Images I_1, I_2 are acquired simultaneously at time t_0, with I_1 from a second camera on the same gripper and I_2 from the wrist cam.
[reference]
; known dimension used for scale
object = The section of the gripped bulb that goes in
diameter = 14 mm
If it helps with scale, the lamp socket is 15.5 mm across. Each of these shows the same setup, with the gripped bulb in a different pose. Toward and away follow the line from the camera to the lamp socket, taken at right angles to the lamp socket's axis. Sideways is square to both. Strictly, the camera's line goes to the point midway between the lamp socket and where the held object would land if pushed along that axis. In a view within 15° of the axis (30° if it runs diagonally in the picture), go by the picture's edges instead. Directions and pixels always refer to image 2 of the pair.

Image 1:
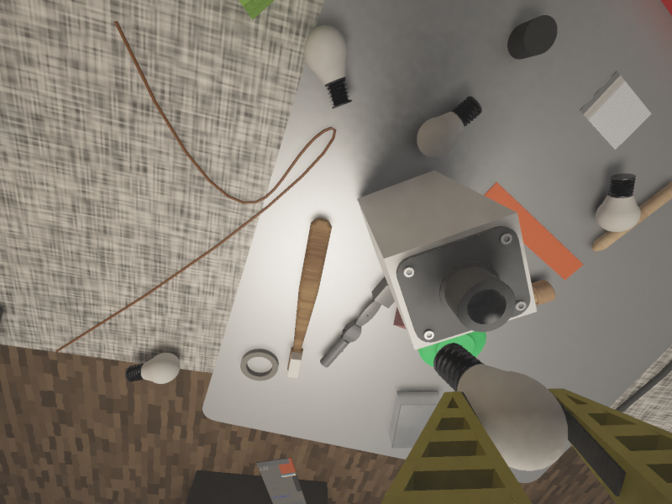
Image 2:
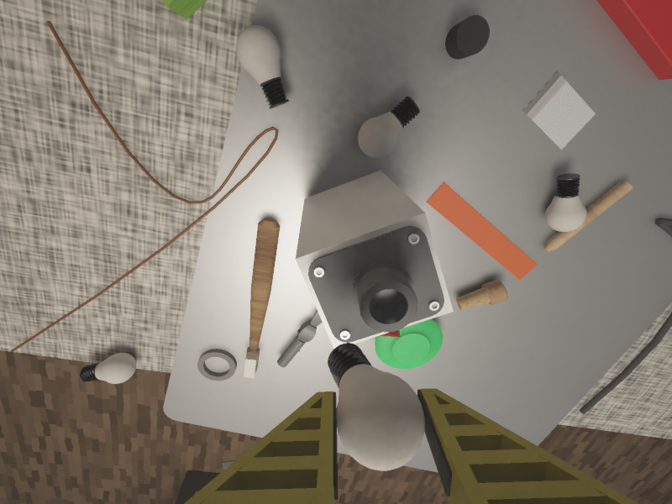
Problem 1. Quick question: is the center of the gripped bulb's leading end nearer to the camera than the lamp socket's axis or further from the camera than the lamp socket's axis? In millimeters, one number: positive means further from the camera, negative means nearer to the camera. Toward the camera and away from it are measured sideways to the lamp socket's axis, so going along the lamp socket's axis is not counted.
11
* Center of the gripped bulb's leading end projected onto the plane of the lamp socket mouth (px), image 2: (343, 340)
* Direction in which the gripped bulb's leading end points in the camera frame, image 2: [-0.32, -0.27, 0.91]

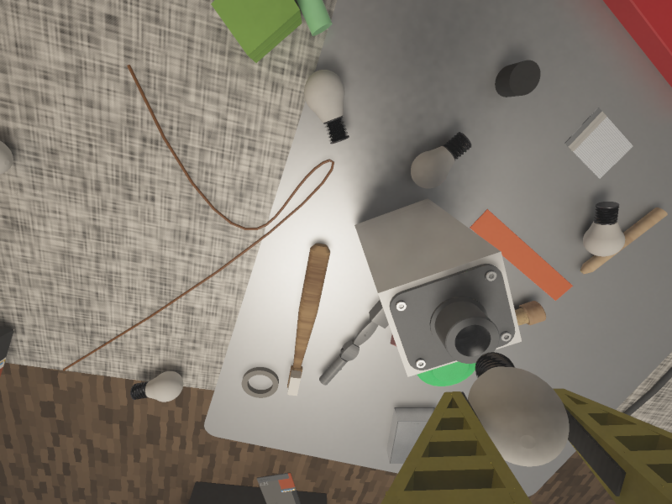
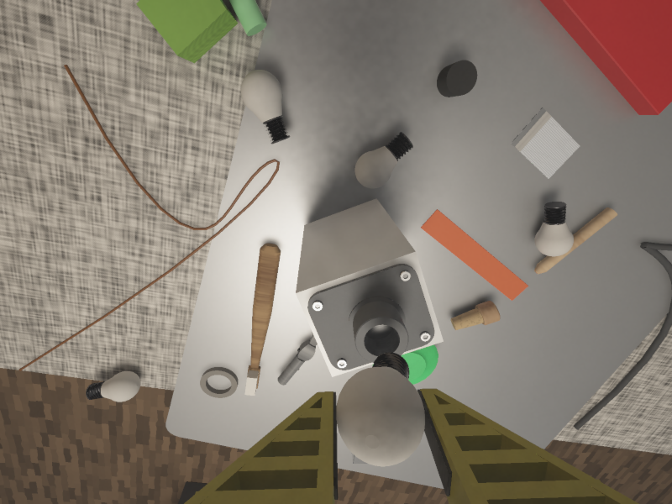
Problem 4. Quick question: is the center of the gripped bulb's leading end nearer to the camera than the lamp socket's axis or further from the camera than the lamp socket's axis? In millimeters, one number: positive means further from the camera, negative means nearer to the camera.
2
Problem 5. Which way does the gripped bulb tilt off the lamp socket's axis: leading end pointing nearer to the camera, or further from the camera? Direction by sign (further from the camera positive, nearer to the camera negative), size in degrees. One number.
15.7
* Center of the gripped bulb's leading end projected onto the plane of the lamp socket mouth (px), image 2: (384, 344)
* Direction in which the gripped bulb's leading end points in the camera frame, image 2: [0.28, -0.08, 0.96]

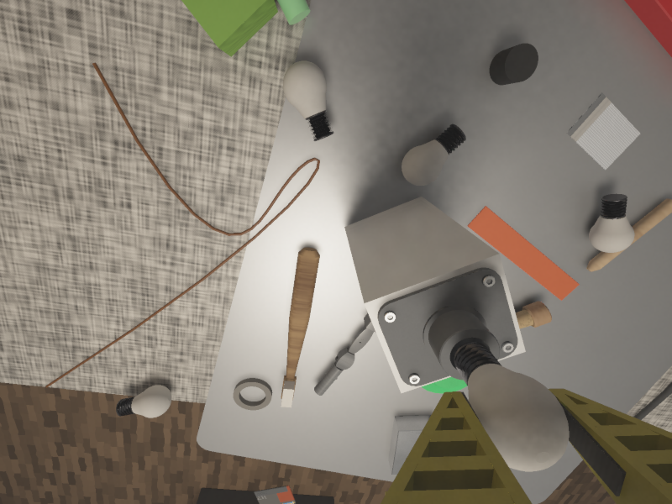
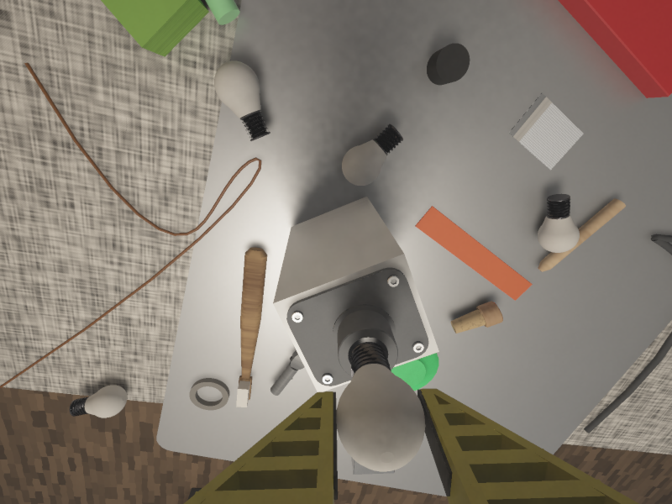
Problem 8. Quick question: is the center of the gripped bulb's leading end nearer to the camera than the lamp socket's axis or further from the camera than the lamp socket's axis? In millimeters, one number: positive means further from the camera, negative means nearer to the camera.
0
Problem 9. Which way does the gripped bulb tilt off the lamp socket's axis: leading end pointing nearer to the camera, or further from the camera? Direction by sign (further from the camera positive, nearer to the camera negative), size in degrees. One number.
0.0
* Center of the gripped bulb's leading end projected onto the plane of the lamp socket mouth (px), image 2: (368, 355)
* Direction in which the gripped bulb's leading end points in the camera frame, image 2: [-0.01, -0.28, 0.96]

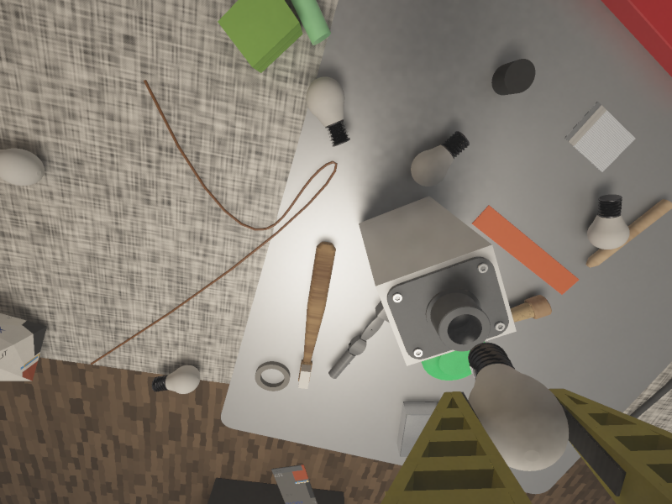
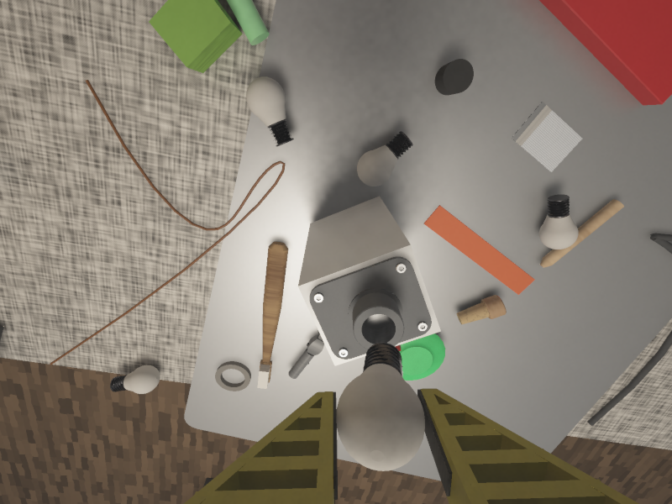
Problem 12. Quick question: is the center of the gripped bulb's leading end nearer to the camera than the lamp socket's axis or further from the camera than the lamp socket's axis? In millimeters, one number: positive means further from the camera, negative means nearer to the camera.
-2
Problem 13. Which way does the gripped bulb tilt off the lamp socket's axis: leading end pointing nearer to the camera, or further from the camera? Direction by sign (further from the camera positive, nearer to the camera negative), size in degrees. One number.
2.0
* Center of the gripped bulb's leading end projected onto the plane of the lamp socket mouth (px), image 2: (377, 326)
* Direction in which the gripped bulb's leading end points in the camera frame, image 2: [0.18, -0.27, 0.95]

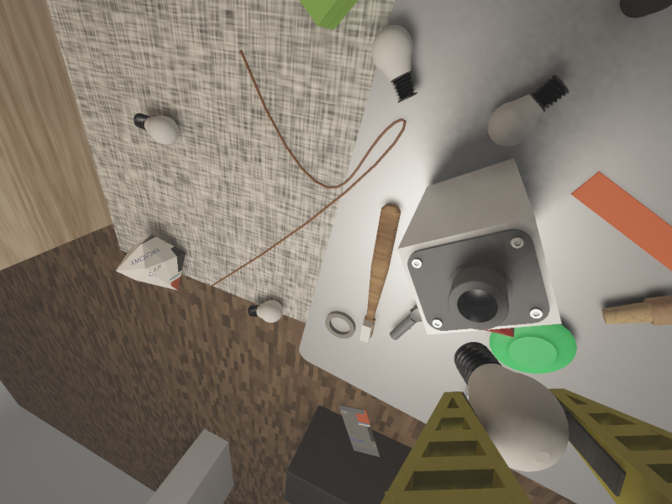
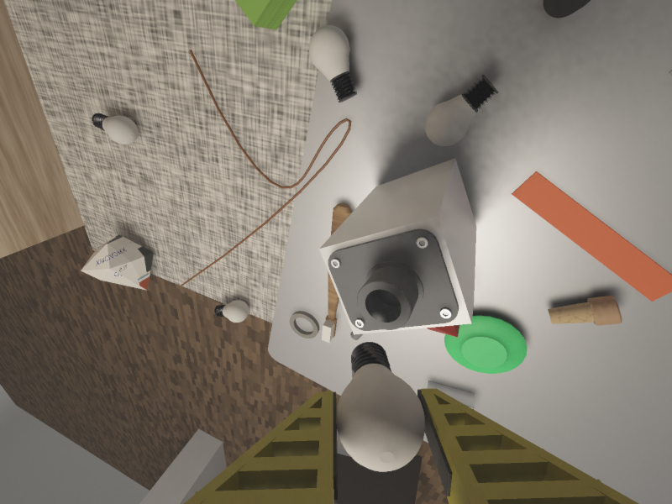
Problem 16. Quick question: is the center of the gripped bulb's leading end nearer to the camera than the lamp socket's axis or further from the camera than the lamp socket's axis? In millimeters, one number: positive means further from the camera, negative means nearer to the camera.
11
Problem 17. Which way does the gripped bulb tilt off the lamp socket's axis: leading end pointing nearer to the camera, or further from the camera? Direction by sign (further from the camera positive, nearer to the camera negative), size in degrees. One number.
16.3
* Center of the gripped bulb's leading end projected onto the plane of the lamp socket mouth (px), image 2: (382, 330)
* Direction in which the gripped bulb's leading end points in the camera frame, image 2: [-0.01, -0.28, 0.96]
